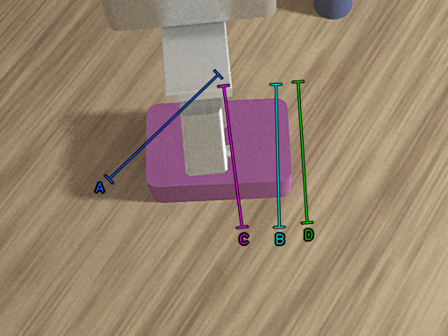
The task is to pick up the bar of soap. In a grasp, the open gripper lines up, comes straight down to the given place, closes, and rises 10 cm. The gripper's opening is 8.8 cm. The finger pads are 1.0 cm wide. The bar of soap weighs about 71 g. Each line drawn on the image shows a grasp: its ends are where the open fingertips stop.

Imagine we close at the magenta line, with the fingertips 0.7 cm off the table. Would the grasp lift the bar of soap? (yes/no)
yes
